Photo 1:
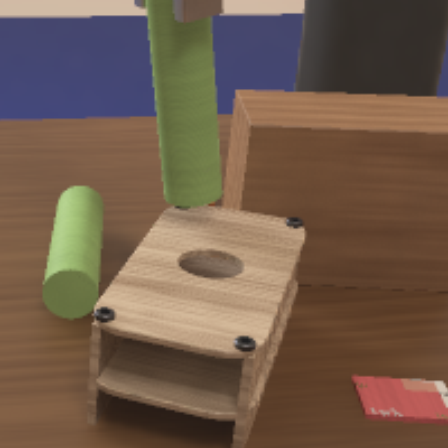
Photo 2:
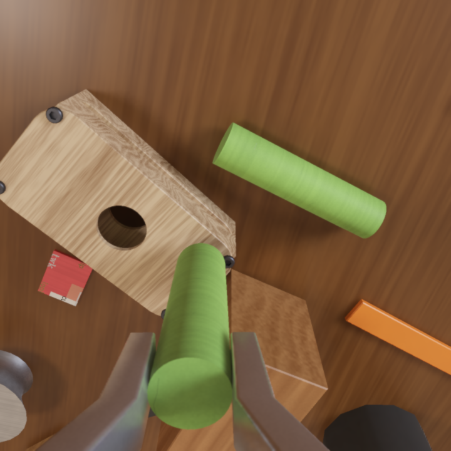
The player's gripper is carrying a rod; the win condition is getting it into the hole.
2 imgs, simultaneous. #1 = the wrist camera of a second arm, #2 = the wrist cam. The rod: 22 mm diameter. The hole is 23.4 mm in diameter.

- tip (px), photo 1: (193, 194)
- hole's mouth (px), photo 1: (210, 263)
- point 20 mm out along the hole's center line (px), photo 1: (216, 211)
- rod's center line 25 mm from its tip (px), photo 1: (188, 133)
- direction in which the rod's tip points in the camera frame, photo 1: [0.15, 0.87, 0.47]
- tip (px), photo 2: (200, 265)
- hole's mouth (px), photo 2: (121, 228)
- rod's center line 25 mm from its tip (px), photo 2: (198, 289)
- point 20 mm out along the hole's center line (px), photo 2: (110, 249)
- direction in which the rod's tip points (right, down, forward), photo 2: [-0.03, -0.29, 0.96]
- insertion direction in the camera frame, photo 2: [0.01, -0.45, 0.89]
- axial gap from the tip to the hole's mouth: 10.1 mm
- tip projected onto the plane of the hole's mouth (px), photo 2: (202, 254)
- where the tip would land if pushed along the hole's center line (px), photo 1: (190, 218)

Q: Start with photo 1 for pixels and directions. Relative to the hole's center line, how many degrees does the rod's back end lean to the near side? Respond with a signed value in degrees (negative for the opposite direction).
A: 4

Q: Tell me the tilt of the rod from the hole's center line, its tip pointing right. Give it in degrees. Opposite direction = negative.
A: 9

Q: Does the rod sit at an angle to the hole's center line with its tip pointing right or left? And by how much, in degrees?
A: right, 9°

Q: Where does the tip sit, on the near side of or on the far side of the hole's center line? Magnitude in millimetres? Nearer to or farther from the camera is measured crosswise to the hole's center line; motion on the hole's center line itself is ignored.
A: far side, 38.5 mm

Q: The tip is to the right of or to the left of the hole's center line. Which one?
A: left

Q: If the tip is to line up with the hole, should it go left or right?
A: right

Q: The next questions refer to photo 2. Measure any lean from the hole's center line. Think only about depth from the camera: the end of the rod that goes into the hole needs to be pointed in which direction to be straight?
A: Toward the camera
